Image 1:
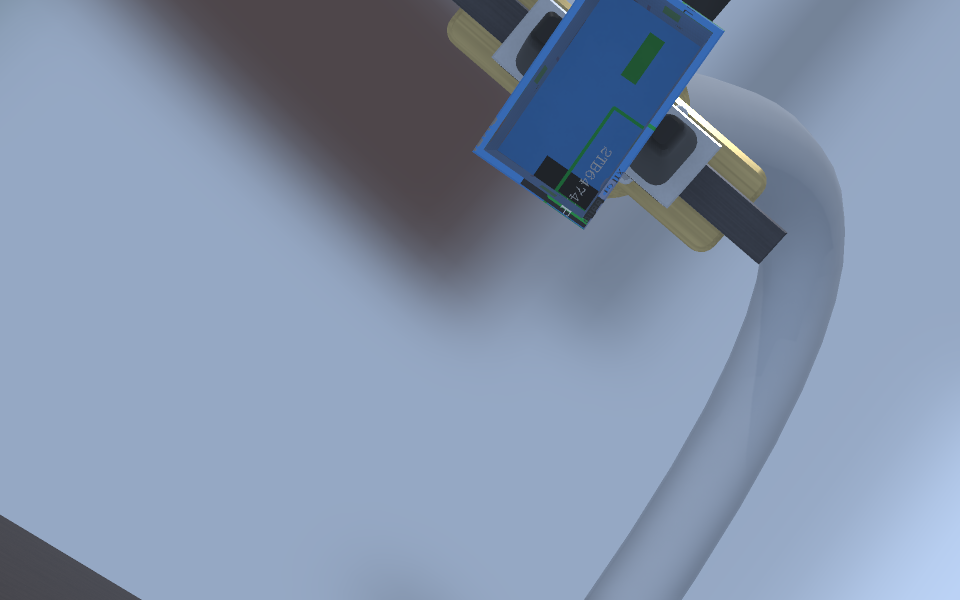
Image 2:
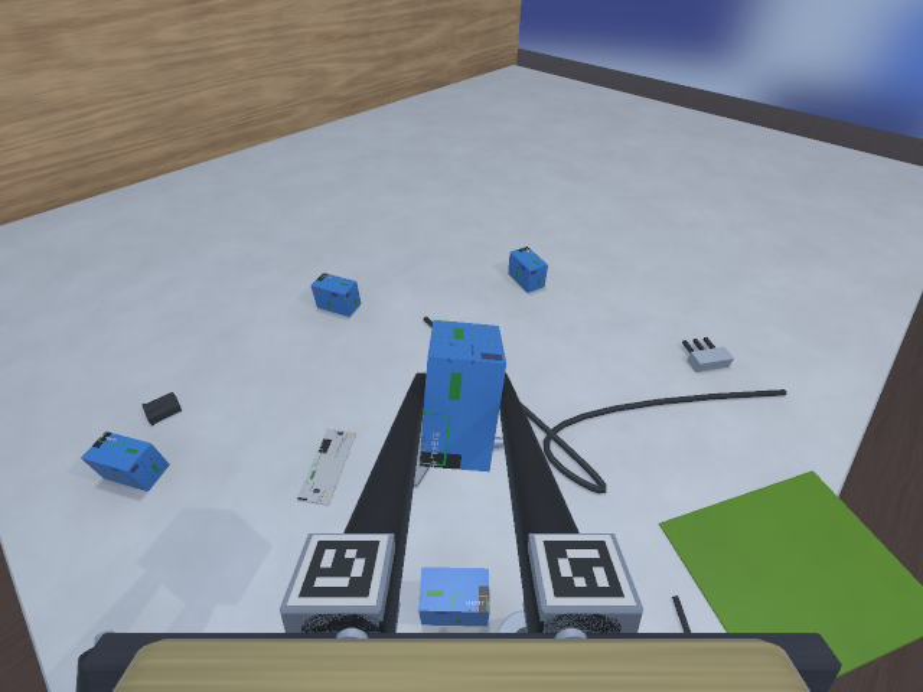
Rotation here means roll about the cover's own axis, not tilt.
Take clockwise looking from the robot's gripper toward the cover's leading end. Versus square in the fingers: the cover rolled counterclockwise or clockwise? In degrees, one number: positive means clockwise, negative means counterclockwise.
6
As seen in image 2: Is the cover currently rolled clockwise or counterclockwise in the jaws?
clockwise
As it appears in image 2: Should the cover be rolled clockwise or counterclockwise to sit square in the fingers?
counterclockwise
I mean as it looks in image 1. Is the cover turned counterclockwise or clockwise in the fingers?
counterclockwise
